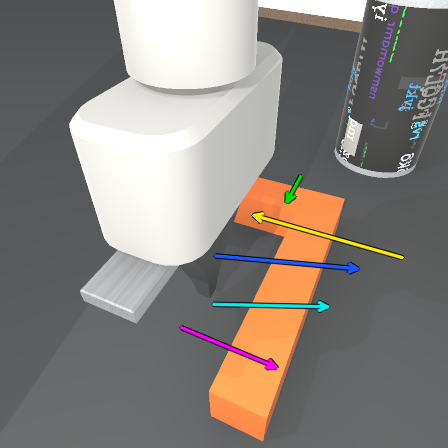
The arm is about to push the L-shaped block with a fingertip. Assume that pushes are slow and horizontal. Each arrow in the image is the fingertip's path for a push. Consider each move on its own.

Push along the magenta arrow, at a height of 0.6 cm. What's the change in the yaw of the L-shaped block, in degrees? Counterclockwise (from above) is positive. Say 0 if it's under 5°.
15

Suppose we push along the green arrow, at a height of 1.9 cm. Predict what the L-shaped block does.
It slides along with almost no turn.

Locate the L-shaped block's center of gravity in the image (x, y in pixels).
(284, 264)
